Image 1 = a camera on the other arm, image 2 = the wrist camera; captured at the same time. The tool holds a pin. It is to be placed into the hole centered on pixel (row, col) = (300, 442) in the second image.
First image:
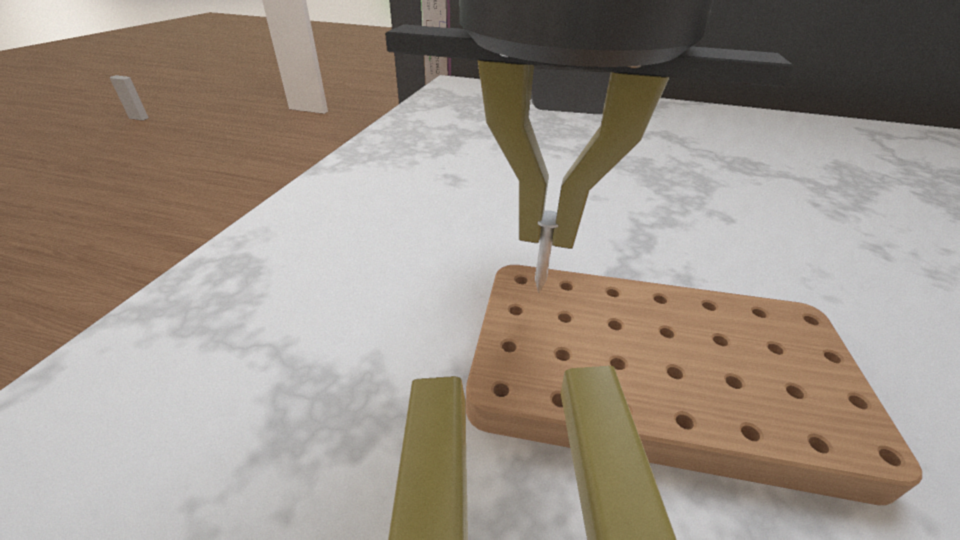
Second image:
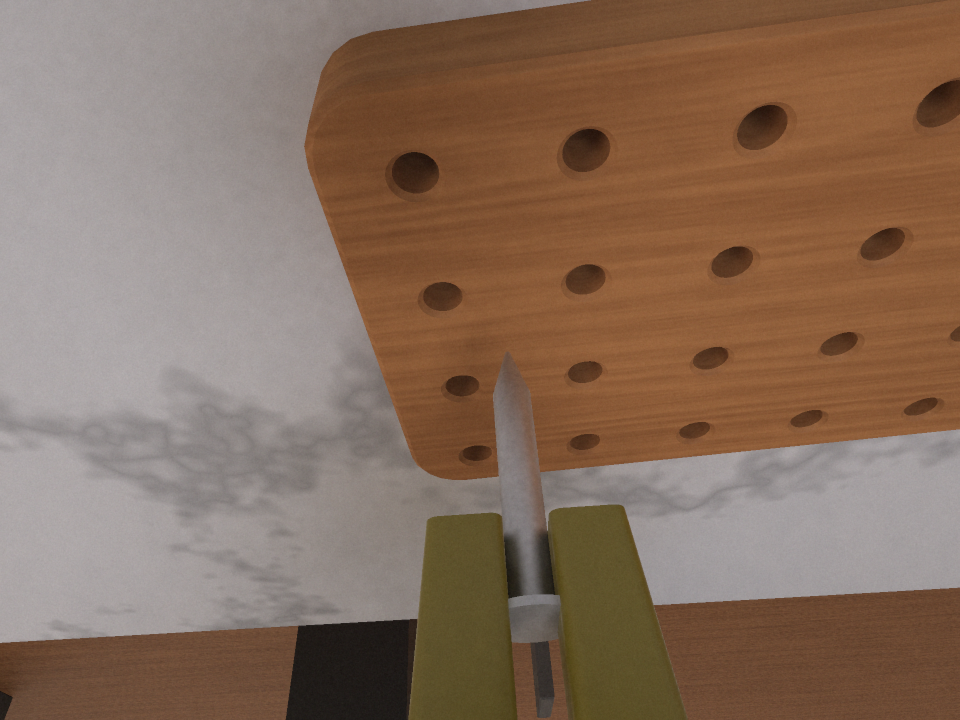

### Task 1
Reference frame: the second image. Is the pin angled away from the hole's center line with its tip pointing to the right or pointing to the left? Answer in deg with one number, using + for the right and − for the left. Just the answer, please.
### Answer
0
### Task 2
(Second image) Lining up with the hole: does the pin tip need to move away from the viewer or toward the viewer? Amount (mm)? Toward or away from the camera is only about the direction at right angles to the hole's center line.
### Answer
away, 0.5 mm
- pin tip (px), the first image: (538, 292)
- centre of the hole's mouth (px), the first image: (516, 309)
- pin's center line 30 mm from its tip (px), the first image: (546, 236)
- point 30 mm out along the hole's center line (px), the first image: (521, 258)
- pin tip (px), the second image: (507, 353)
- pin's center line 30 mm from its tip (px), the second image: (526, 545)
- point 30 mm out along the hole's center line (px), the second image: (444, 460)
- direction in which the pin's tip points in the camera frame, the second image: [-0.05, -0.75, 0.66]
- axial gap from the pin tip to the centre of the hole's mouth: 12.5 mm
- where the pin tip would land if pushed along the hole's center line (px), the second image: (501, 294)
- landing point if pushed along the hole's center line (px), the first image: (536, 312)
